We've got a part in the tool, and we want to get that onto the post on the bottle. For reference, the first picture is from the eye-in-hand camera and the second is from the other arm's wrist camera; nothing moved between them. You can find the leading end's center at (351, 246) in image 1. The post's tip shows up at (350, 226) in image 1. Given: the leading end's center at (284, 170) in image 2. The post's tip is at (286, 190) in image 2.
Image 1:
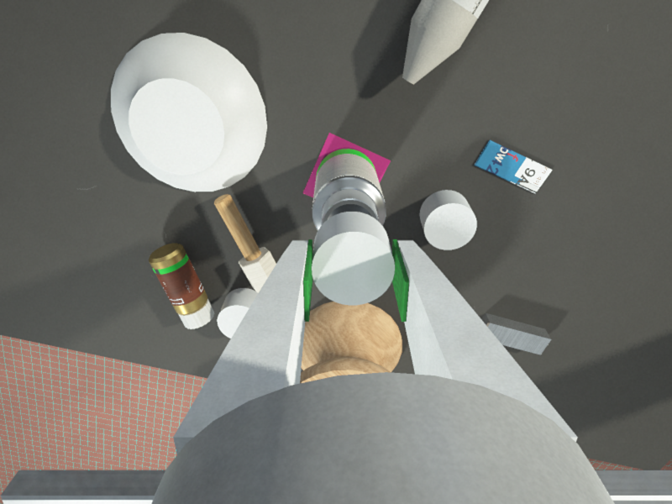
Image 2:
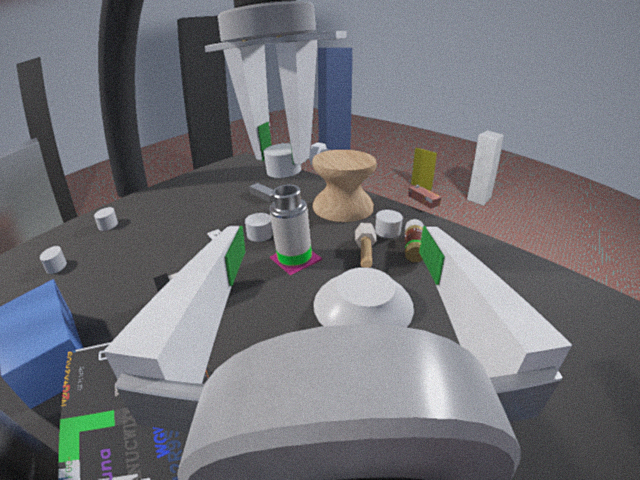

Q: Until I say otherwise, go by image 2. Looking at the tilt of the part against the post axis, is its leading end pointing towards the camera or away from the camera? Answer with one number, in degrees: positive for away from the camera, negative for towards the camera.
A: 0

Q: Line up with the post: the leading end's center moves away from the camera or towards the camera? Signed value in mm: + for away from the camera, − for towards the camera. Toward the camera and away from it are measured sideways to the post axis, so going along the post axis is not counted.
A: 0
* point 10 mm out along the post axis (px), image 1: (350, 235)
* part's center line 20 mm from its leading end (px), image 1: (353, 268)
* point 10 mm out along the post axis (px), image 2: (284, 181)
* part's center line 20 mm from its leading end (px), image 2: (281, 150)
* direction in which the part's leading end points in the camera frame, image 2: [0.07, 0.82, 0.58]
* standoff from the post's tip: 21 mm
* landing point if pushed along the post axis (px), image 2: (286, 190)
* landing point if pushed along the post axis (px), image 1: (349, 227)
